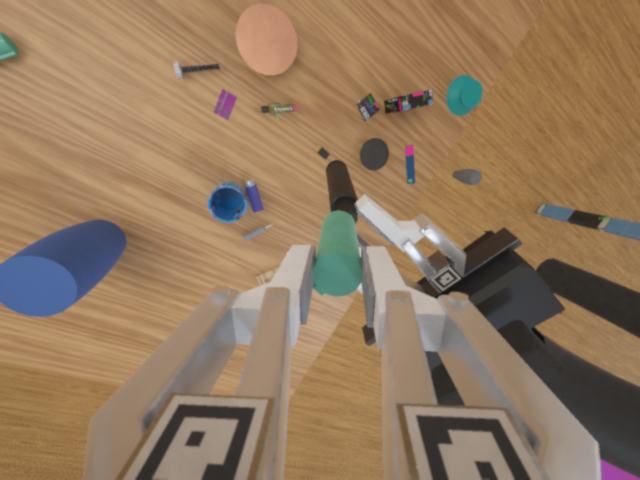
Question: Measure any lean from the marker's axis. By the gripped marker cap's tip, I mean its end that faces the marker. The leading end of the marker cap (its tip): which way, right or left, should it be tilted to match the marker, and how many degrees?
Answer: Left, 3°

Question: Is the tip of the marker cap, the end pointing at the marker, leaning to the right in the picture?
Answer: Yes

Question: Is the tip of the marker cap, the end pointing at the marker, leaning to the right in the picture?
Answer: Yes

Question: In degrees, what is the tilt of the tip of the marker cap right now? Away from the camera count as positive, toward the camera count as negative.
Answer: +9°

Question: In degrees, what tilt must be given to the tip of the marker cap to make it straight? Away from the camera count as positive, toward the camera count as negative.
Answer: -9°

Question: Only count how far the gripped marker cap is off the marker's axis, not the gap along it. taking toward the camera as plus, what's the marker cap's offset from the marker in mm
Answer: +3.7 mm

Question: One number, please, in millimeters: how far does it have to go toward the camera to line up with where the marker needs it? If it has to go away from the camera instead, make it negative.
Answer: -3.7 mm

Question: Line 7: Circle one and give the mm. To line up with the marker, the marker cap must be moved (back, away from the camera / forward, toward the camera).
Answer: Back, away from the camera, 3.7 mm

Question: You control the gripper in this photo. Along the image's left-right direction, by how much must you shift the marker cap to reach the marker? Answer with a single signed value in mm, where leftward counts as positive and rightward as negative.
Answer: -5.7 mm

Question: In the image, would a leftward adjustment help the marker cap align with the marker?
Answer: No
